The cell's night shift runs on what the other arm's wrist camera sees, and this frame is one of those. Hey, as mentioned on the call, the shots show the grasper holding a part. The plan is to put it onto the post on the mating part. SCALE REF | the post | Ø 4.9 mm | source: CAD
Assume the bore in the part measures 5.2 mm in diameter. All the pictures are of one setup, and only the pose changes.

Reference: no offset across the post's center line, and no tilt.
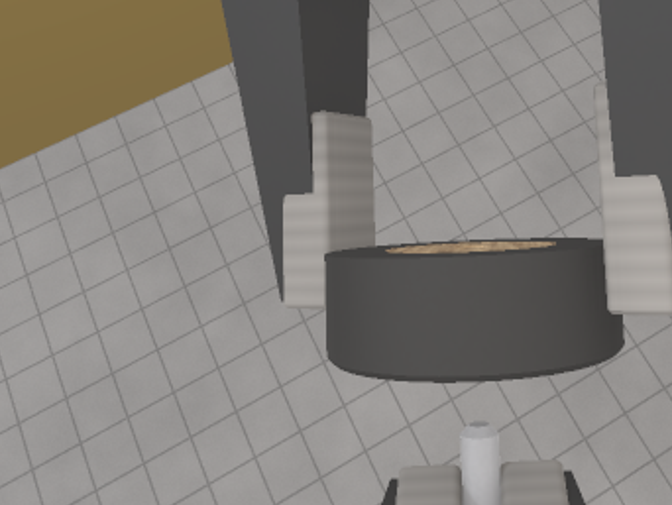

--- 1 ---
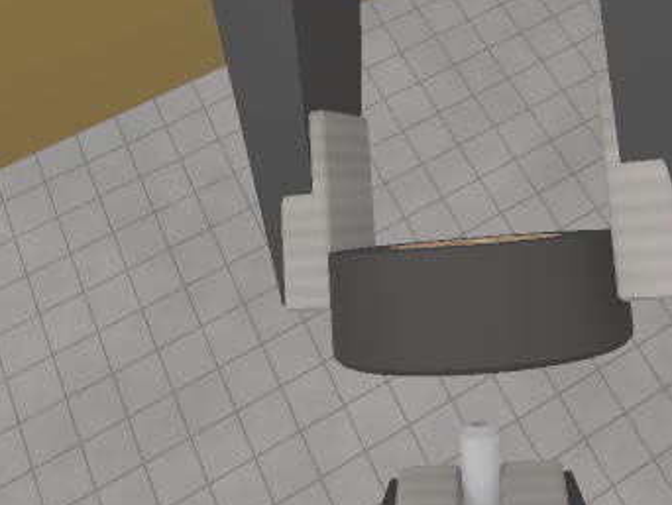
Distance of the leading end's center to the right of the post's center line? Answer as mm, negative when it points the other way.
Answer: 1.1
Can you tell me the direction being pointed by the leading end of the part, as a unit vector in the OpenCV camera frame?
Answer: [0.08, 0.99, -0.14]
